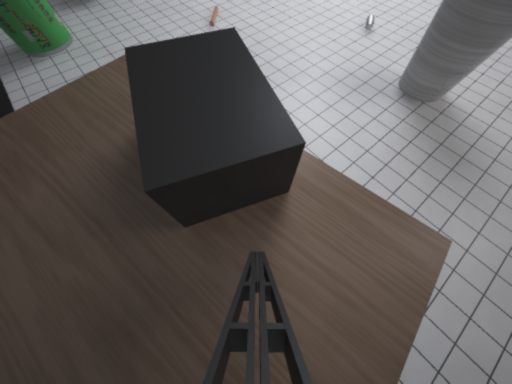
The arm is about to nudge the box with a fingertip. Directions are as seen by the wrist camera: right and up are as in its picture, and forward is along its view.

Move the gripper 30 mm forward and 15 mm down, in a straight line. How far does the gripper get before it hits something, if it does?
All the way
